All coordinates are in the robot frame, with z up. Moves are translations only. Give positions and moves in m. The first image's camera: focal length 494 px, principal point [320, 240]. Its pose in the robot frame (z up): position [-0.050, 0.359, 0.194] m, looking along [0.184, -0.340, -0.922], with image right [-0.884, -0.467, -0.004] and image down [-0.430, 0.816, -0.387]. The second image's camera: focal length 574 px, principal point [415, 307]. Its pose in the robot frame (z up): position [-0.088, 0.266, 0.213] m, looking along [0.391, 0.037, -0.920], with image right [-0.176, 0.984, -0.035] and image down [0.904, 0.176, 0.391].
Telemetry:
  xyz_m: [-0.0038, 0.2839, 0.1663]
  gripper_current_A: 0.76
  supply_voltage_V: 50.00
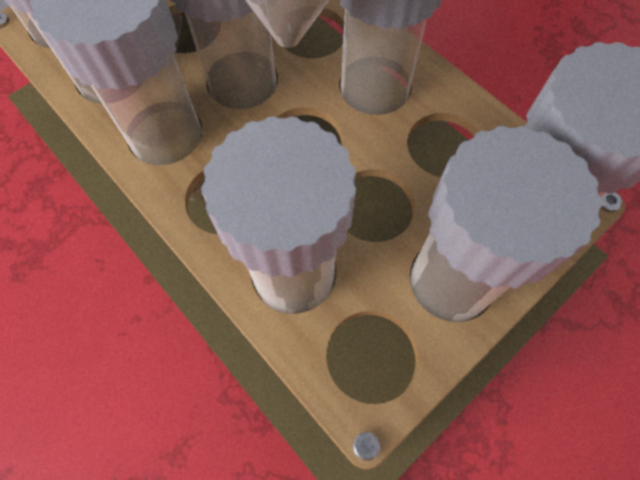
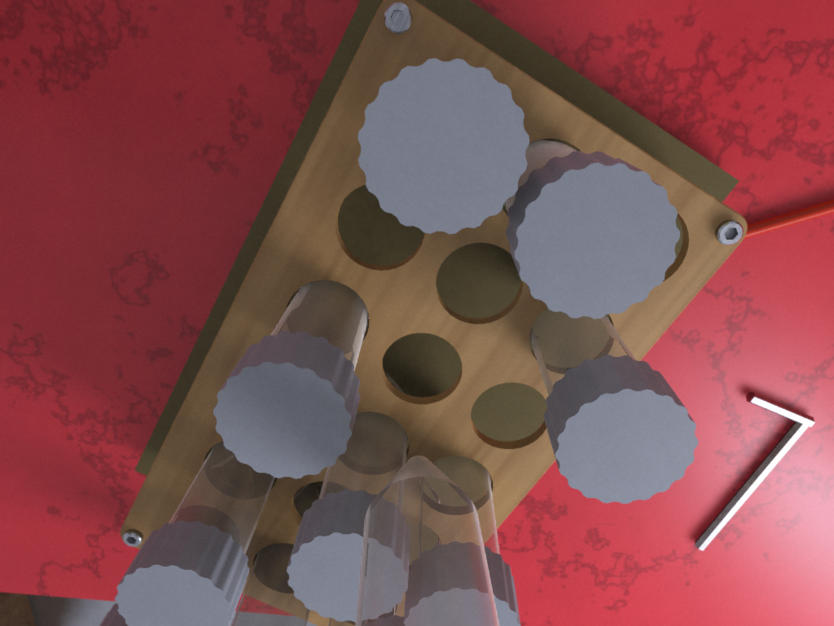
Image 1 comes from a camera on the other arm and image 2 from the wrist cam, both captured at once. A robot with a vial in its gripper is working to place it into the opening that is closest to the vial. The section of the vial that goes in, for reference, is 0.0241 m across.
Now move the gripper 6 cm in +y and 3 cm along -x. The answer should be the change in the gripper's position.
[-0.0300, 0.0600, 0.0000]

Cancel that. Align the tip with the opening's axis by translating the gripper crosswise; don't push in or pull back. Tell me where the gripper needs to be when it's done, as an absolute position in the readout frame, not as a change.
[-0.0064, 0.2831, 0.1663]
